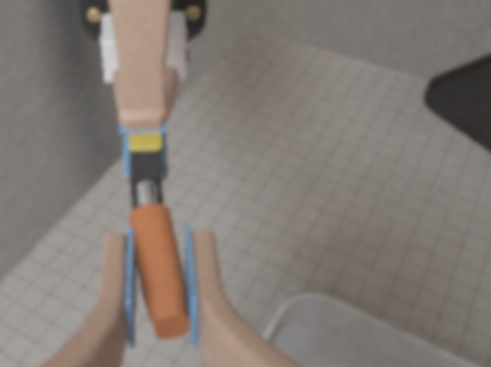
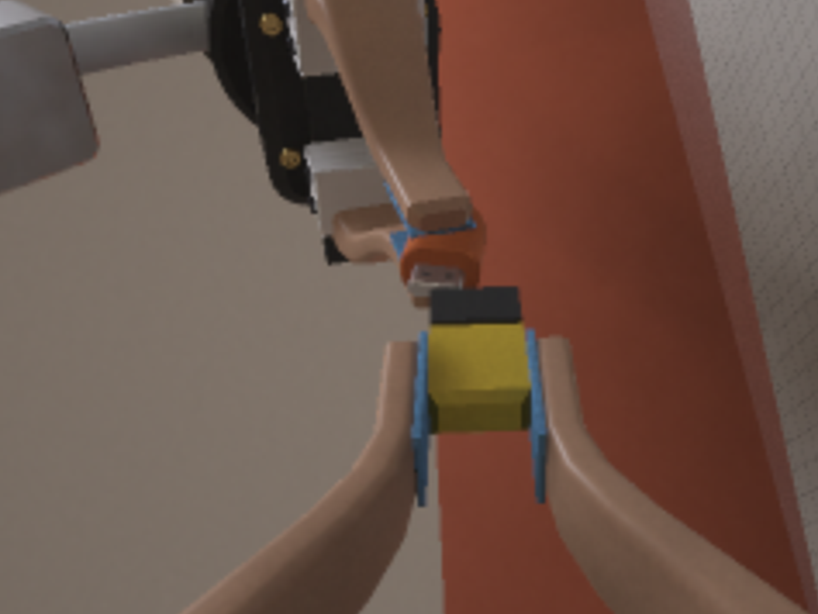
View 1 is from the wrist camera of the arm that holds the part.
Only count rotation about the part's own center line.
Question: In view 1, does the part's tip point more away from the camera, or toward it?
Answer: away
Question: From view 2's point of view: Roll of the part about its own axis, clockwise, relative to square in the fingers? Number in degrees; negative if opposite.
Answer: 6
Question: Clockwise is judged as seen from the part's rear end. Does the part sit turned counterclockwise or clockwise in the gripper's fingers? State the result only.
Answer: counterclockwise
